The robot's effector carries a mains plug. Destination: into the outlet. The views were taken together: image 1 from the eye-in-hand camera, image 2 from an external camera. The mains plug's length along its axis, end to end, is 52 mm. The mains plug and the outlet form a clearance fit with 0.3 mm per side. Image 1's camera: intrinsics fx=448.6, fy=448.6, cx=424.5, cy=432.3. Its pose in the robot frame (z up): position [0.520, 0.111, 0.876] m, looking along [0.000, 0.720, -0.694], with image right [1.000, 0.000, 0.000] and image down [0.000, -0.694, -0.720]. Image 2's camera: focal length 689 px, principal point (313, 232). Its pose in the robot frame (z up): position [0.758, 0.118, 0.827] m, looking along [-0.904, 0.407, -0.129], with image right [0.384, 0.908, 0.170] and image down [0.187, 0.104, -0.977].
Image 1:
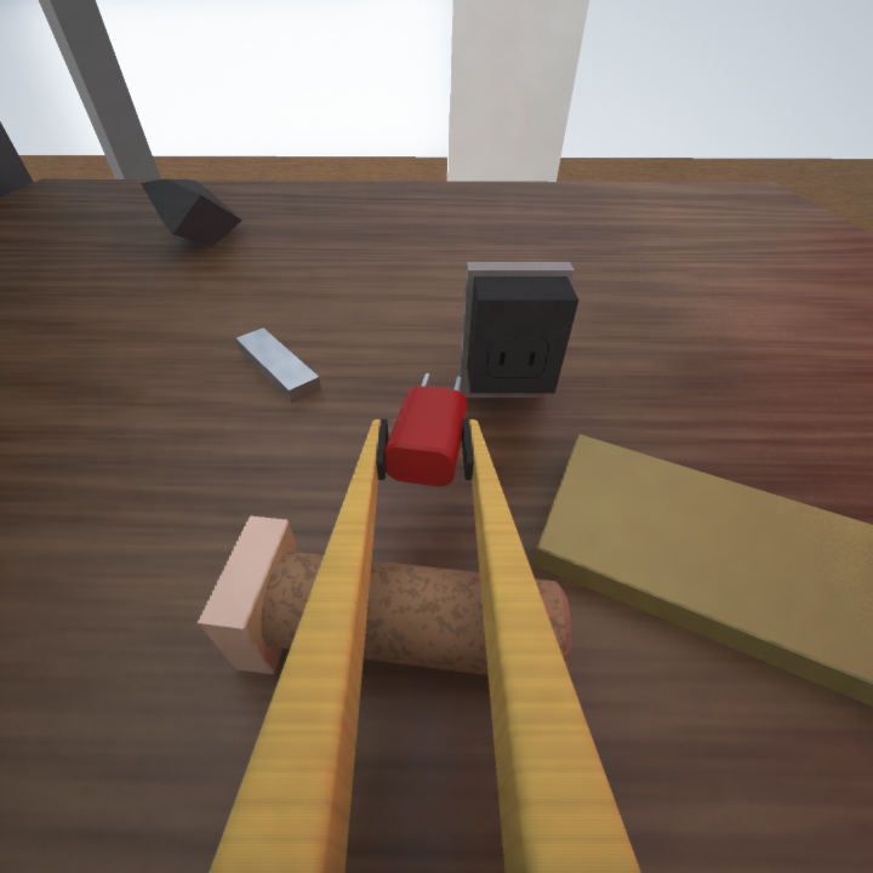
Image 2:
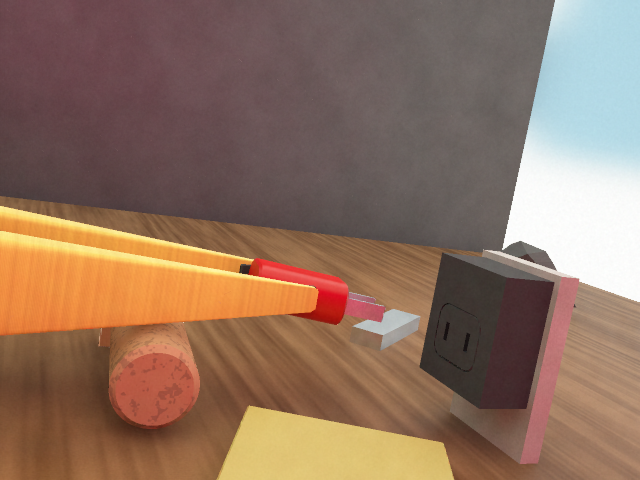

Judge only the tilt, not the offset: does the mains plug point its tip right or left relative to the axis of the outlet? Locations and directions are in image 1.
right

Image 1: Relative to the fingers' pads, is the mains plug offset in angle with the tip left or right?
right

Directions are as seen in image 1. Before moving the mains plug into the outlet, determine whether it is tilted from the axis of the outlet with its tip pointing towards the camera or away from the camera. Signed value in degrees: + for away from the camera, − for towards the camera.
8

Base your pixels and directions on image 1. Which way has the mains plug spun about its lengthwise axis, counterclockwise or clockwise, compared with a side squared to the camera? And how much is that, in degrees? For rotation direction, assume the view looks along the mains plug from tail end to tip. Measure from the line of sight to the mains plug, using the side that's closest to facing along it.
12° counterclockwise

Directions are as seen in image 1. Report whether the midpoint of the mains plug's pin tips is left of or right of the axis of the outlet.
left

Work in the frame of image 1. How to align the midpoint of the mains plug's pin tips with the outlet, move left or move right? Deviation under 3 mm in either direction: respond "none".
right
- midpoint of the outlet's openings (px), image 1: (517, 359)
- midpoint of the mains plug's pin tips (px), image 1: (443, 381)
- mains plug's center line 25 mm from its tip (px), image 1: (432, 417)
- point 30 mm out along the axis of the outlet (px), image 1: (528, 404)
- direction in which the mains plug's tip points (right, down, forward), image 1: [0.18, -0.60, 0.78]
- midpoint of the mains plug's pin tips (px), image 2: (378, 310)
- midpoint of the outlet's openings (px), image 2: (456, 336)
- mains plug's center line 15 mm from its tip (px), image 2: (343, 302)
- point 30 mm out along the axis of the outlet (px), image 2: (384, 333)
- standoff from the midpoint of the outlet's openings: 15.0 mm
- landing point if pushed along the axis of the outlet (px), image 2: (410, 312)
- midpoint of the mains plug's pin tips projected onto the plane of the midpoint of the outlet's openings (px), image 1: (442, 359)

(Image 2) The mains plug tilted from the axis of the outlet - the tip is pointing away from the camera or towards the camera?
towards

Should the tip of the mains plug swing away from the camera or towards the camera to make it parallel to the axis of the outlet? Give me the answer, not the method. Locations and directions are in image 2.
away
